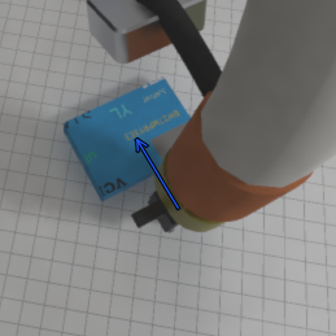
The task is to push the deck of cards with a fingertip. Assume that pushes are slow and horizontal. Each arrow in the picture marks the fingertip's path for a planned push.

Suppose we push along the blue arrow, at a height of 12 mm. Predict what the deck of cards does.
It slides along with almost no turn.
